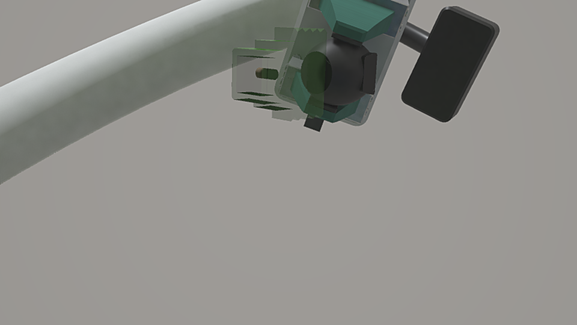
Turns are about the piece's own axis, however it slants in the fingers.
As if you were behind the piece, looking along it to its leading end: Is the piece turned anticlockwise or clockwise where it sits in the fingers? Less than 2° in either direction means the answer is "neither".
Clockwise
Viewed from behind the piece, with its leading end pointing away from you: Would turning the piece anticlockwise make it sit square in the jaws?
Yes
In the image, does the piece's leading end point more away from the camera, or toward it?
Toward
